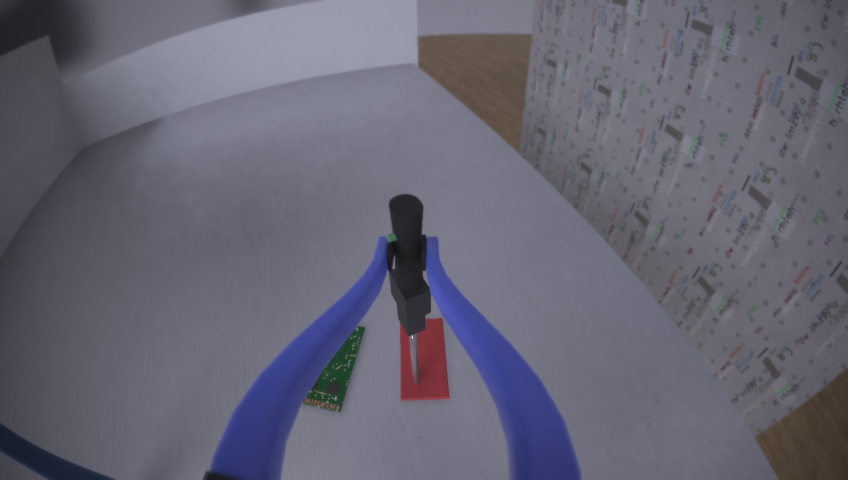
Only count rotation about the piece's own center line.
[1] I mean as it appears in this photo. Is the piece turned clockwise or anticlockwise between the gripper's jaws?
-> Anticlockwise
